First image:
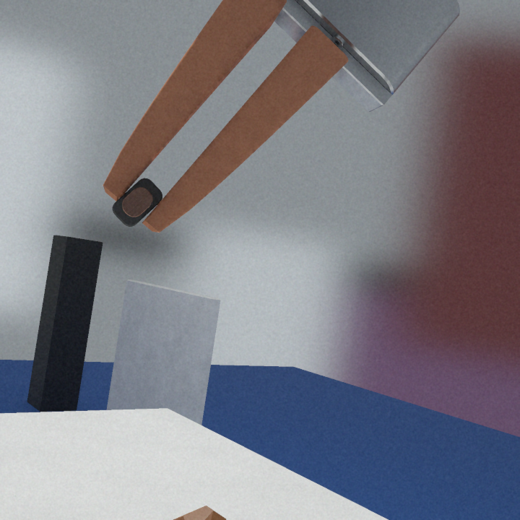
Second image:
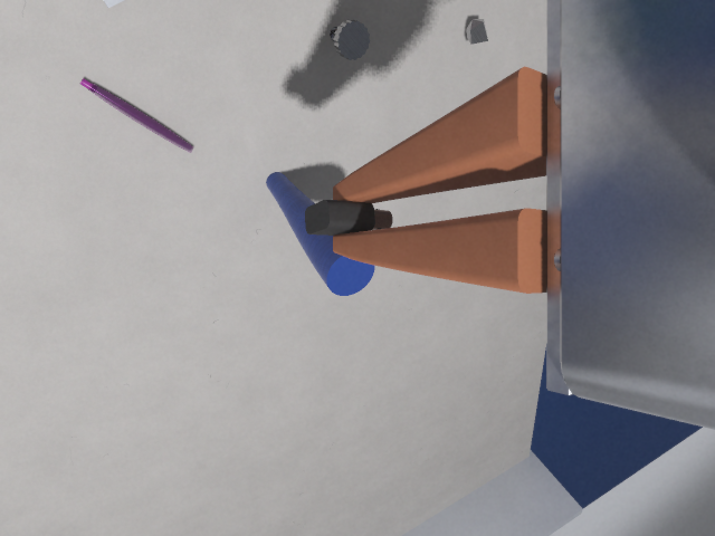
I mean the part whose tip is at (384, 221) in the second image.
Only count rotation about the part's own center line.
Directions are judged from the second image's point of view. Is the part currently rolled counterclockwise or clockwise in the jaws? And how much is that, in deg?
6° counterclockwise
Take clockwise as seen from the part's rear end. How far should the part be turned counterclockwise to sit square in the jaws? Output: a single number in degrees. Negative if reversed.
-6
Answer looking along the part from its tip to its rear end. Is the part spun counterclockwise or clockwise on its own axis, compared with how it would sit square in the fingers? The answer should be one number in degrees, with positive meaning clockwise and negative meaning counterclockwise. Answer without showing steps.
6
